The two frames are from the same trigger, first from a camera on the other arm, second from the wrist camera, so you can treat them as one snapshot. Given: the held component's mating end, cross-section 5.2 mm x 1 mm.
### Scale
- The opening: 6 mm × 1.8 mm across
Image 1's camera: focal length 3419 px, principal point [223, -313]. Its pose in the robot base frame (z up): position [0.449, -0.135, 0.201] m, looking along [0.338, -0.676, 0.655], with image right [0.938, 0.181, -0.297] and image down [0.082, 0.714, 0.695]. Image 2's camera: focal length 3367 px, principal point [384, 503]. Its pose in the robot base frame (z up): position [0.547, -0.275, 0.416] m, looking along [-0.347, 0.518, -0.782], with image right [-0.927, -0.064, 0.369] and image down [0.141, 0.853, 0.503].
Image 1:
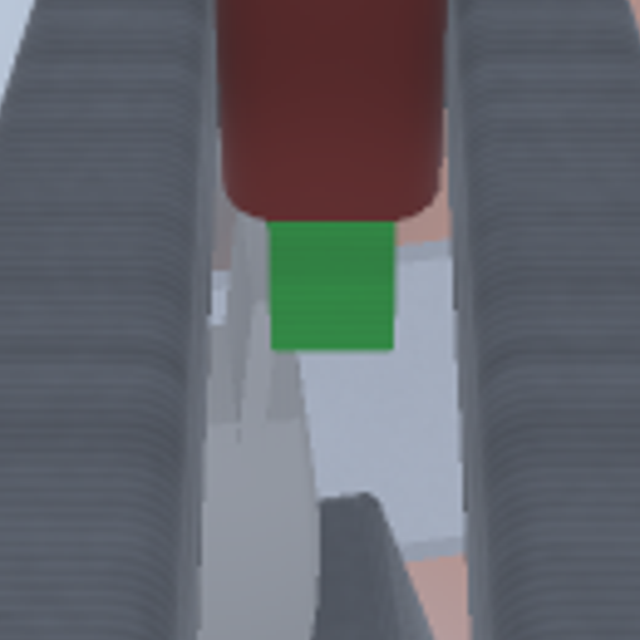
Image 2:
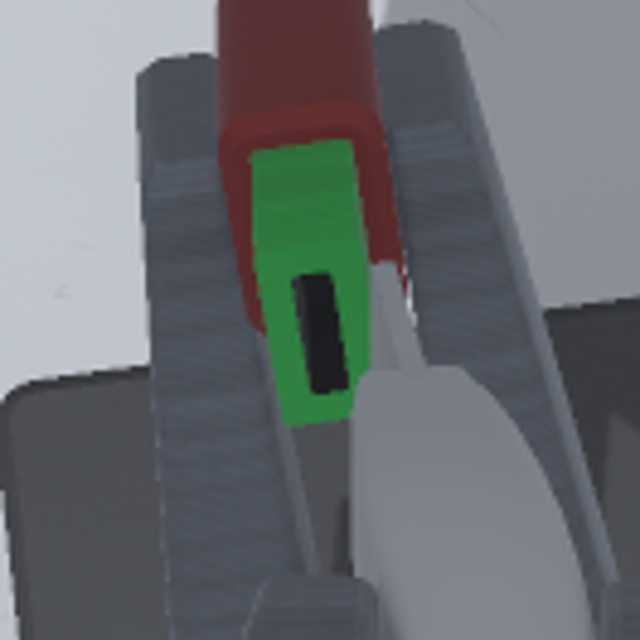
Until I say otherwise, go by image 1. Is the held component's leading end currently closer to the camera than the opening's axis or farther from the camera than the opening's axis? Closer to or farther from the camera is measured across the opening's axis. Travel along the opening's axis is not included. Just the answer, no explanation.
farther

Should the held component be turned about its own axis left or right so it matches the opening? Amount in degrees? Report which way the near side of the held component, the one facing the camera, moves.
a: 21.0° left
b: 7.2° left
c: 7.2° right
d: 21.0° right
b

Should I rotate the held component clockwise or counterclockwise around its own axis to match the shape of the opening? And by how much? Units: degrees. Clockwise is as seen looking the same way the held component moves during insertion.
counterclockwise, 7.2°

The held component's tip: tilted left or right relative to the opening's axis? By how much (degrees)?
right, 4.9°

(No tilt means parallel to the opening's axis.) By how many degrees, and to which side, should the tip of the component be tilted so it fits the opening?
4.9° to the left

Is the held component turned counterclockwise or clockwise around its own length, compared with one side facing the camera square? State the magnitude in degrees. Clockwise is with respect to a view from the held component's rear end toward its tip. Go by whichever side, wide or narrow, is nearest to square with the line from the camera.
clockwise, 12.2°

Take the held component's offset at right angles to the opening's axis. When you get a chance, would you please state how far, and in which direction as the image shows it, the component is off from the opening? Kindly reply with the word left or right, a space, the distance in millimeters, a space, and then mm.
left 2.8 mm

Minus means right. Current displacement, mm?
2.8 mm

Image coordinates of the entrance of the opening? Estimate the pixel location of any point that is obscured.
[332, 252]

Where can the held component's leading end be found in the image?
[259, 248]

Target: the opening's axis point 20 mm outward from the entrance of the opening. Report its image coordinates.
[333, 521]

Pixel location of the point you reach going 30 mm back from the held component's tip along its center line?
[214, 628]

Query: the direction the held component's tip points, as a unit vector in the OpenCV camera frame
[0.06, -0.69, -0.72]

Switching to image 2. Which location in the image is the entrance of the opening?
[320, 333]

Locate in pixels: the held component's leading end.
[382, 315]

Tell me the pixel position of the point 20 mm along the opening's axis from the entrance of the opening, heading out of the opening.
[337, 584]

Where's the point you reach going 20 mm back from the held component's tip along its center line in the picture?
[453, 565]

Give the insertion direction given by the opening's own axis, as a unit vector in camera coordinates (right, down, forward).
[-0.05, -0.52, 0.85]

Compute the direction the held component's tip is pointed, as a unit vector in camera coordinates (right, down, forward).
[-0.13, -0.51, 0.85]

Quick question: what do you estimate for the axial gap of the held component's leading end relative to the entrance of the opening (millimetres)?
2.3 mm

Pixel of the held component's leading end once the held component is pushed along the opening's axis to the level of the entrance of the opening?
[380, 290]

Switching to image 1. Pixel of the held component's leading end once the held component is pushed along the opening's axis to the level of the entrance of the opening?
[258, 214]
